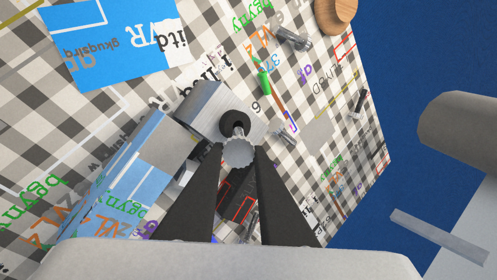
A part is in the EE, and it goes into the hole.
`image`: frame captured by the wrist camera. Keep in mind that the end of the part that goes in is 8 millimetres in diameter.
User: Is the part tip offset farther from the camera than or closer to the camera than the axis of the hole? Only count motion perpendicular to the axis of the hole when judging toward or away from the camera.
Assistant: closer
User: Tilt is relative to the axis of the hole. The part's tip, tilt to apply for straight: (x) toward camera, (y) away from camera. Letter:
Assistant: x
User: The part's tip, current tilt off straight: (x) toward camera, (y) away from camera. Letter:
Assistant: y
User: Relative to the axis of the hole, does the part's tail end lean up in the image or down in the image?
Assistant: down
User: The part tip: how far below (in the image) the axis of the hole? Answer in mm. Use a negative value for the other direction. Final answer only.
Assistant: 3
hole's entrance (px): (238, 126)
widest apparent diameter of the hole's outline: 12 px
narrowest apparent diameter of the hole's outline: 10 px
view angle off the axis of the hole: 32.5 degrees
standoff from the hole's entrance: 6 mm
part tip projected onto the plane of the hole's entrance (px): (233, 129)
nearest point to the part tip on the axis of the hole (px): (242, 128)
